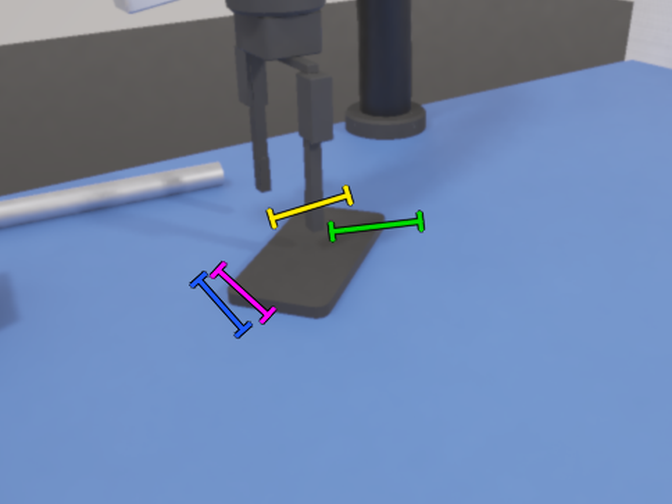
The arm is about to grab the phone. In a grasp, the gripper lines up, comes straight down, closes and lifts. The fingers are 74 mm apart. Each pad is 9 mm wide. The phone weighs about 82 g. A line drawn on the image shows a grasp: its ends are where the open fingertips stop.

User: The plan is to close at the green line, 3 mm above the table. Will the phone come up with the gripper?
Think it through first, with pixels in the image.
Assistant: Open fingertips: (331, 231) and (420, 221)
Way in: a finger hits the phone at (330, 224).
Answer: No.
